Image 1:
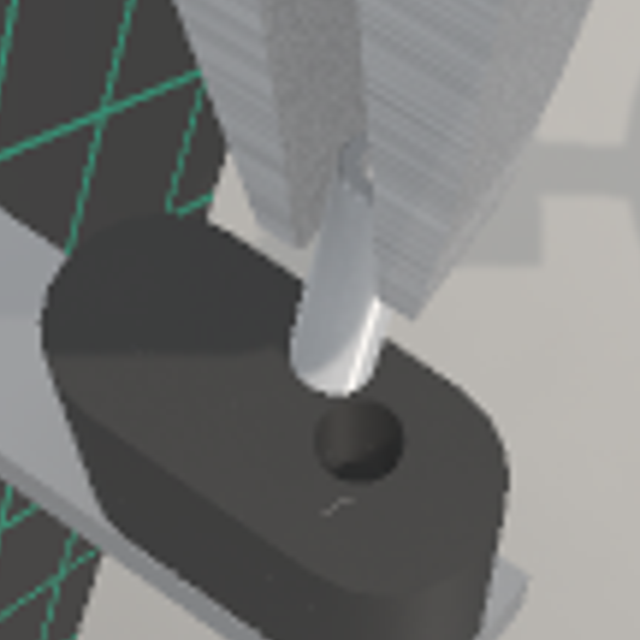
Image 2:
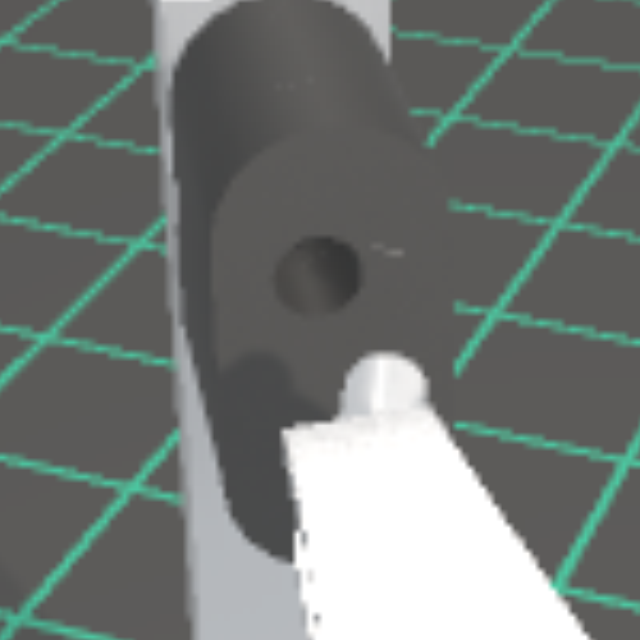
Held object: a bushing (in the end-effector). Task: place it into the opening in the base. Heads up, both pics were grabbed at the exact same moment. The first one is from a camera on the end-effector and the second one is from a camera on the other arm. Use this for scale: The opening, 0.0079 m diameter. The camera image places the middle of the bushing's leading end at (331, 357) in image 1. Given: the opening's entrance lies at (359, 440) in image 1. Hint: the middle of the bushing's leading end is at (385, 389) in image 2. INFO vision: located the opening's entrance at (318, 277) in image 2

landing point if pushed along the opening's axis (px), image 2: (345, 282)
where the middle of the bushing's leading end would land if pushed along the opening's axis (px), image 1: (334, 456)
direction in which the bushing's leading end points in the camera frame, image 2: [0.06, -0.39, 0.92]
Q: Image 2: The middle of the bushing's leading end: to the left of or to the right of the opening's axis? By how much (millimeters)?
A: right, 2.1 mm
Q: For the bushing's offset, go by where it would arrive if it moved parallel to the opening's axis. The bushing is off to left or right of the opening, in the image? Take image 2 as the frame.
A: Right
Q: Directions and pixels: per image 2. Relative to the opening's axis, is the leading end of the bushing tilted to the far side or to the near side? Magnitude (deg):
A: Hard to tell from this view: somewhere between 15° to the near side and 21° to the far side. I'd look again from closer, or from another side.
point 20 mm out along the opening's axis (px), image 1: (359, 324)
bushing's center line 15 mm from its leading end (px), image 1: (371, 222)
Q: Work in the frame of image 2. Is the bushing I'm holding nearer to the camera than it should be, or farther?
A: It's farther than it should be.
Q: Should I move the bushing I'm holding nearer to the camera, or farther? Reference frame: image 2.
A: I should move it nearer.
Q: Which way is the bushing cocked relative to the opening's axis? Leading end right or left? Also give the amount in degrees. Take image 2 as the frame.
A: Hard to tell from this view: somewhere between 2° left and 36° right. I'd look again from closer, or from another side.
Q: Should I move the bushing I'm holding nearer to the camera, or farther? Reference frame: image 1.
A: I should move it farther.
